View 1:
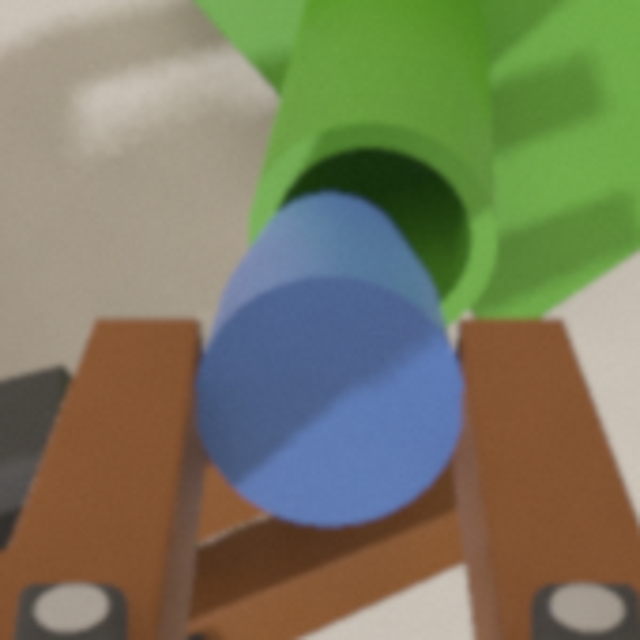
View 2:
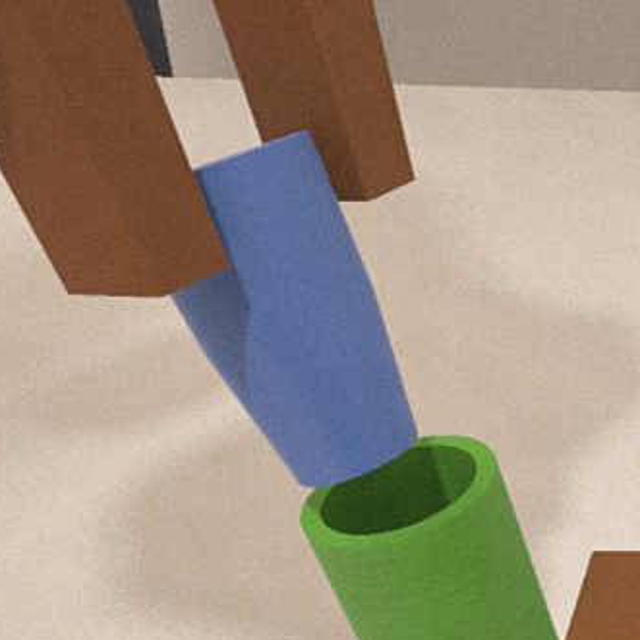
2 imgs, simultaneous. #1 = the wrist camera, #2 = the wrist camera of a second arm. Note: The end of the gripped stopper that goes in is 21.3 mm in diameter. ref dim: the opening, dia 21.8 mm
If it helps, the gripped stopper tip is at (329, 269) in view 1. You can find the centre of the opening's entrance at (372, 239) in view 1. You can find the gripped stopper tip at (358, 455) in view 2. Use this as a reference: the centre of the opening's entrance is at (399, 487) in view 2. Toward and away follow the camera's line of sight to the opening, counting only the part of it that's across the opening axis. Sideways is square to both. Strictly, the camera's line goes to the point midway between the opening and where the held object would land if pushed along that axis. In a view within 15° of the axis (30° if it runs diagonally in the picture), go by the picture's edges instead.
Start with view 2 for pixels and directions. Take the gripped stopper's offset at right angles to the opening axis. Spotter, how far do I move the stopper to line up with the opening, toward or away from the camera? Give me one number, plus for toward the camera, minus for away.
-3 mm
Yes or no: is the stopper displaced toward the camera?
Yes
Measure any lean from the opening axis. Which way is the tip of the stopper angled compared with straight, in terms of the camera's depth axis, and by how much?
Toward the camera, 9.3°
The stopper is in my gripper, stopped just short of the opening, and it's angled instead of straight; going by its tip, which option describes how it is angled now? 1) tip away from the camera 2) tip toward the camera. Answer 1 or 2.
2
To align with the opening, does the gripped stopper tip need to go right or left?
right
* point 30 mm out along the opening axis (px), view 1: (357, 378)
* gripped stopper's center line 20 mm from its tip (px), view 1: (329, 334)
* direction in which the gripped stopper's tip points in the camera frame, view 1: [0.00, -0.34, 0.94]
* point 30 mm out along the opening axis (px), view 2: (311, 277)
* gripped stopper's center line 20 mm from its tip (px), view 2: (284, 308)
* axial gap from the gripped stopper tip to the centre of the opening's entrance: 8 mm
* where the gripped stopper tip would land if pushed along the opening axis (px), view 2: (379, 504)
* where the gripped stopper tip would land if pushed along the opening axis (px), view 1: (334, 237)
